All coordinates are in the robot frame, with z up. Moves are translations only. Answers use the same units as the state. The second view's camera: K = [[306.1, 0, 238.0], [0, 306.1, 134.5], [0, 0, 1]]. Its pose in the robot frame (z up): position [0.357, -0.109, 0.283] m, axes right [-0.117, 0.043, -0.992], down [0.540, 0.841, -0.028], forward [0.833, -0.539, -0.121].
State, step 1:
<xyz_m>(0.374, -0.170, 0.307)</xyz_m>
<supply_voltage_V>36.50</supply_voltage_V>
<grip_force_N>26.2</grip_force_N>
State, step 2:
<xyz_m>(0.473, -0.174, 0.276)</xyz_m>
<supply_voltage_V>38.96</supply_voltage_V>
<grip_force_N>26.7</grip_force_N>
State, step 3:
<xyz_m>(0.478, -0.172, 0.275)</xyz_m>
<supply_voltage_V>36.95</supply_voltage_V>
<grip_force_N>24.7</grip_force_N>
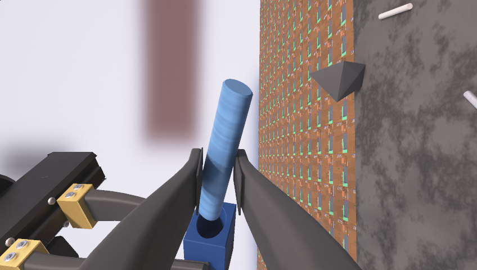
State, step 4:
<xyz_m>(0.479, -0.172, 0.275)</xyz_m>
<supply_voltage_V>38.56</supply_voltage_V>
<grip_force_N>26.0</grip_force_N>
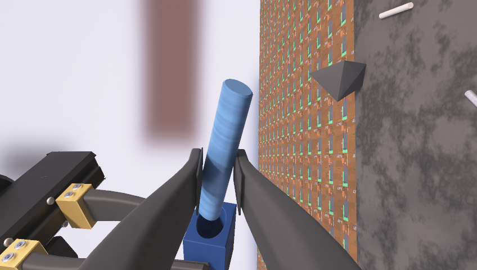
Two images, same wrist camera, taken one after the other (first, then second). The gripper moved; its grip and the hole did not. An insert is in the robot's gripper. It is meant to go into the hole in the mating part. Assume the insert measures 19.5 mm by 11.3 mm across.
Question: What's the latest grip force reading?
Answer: 26.0 N
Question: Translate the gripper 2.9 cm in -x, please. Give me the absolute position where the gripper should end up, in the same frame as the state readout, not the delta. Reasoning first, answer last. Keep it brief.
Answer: Now at (0.479, -0.172, 0.275)
Move by (-0.029, 0.000, 0.000)
x: 0.479 - 0.029 = 0.450
y: -0.172 + 0.000 = -0.172
z: 0.275 + 0.000 = 0.275
So: (0.450, -0.172, 0.275)
